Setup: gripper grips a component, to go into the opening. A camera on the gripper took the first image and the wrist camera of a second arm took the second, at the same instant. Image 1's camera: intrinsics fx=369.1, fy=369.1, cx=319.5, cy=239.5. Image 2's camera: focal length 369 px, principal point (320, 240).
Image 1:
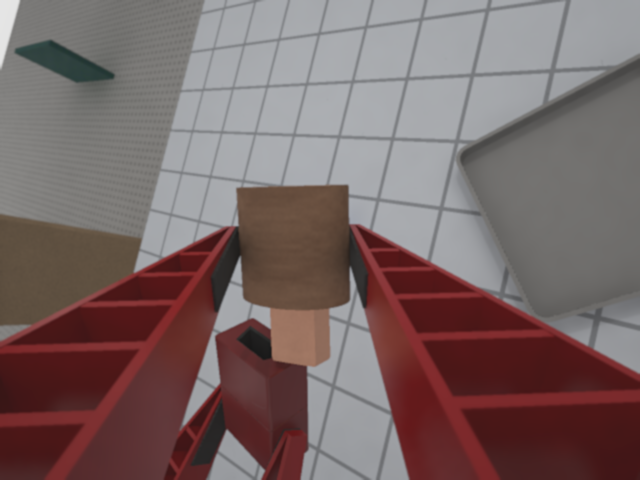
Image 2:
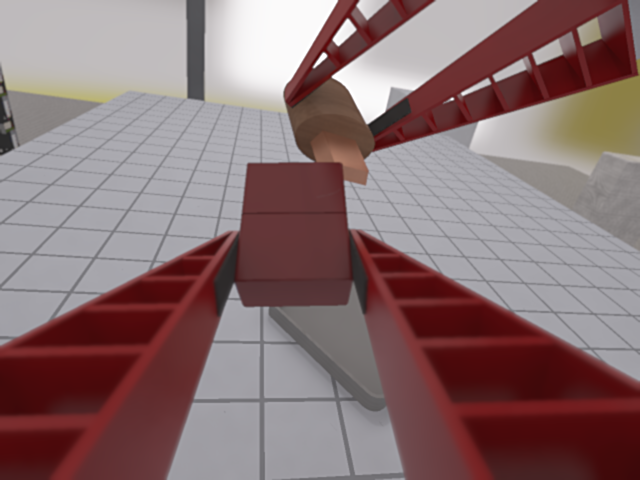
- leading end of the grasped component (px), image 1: (297, 359)
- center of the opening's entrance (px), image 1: (259, 343)
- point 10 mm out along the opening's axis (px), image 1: (257, 317)
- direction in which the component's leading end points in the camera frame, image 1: [0.03, 0.99, 0.16]
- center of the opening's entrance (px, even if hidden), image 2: (295, 179)
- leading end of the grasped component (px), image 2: (348, 174)
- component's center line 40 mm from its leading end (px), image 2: (324, 112)
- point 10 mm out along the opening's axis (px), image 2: (295, 157)
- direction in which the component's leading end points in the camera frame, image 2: [0.20, 0.74, -0.64]
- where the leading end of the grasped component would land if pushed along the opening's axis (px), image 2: (349, 181)
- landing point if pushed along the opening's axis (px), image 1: (298, 368)
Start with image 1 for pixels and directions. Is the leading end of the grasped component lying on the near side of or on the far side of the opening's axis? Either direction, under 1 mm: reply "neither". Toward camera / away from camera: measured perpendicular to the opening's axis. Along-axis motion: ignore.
near side
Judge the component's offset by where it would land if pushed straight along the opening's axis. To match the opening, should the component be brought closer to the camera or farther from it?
Farther
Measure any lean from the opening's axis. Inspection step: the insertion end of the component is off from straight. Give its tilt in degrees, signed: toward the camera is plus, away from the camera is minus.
12°
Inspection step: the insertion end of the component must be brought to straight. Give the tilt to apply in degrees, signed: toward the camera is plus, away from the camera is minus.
-12°
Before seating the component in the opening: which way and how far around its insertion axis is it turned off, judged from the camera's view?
counterclockwise 24°
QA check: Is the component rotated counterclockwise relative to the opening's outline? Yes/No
Yes
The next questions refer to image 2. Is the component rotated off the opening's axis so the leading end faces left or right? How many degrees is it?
right, 10°
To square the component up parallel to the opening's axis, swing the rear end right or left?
right
